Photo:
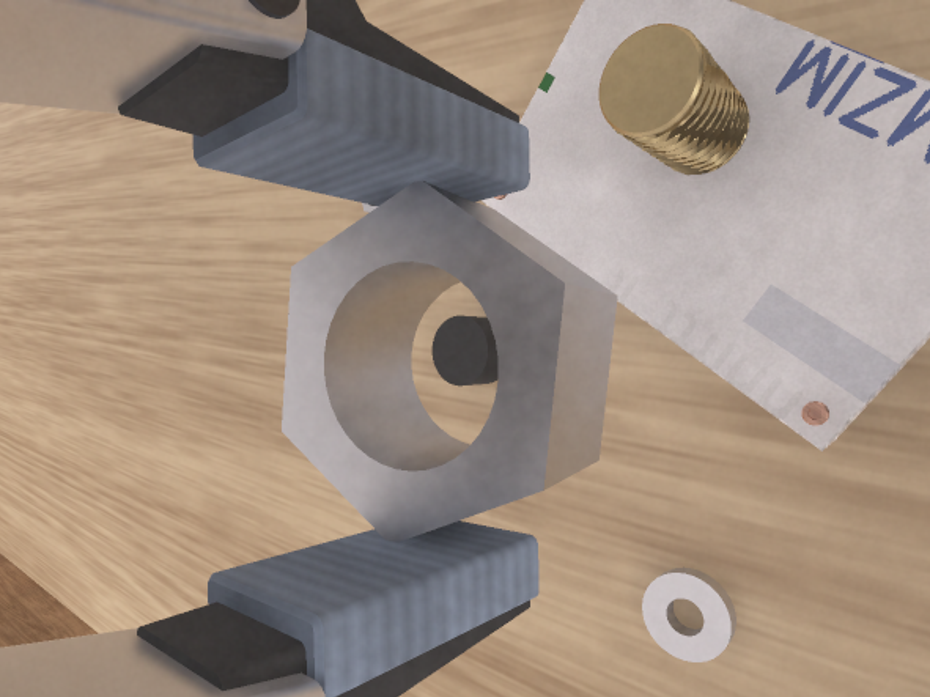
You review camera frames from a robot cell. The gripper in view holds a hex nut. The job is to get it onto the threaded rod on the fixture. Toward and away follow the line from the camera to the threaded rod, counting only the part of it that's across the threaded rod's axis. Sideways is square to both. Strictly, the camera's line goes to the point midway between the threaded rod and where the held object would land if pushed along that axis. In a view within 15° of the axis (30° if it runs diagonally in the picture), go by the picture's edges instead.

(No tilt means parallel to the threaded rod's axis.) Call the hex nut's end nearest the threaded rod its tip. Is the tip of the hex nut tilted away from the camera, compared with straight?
Yes
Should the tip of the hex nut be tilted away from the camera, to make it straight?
No
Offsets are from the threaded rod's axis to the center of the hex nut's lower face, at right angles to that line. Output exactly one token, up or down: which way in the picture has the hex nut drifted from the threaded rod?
down
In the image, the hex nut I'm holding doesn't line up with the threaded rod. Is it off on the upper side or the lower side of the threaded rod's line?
lower
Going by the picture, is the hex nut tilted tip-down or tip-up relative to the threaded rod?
tip-down
